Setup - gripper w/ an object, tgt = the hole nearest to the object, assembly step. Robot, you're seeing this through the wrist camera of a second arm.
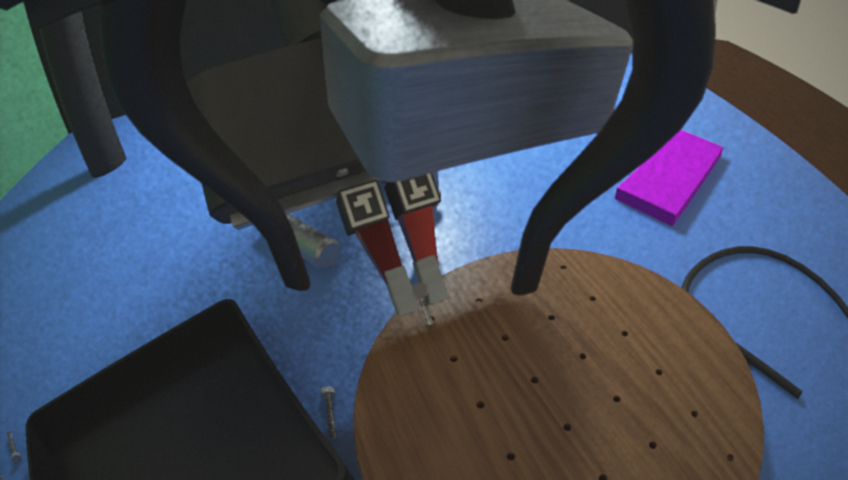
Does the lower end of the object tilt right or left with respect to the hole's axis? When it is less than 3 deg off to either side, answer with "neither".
Right

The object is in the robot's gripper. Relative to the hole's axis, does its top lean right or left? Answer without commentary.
Left

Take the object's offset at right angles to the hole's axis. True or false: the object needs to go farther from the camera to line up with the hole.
True

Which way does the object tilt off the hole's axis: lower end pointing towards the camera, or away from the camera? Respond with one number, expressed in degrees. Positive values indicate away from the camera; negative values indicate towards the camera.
+4

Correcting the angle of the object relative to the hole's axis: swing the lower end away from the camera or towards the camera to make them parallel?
Towards
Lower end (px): (429, 322)
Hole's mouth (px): (430, 318)
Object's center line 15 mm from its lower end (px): (424, 303)
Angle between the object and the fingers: 45 deg
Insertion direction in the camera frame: [0.07, 0.77, 0.64]

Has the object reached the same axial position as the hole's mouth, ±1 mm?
Yes
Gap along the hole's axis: 0.3 mm
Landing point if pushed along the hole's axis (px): (429, 323)
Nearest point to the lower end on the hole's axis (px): (430, 318)
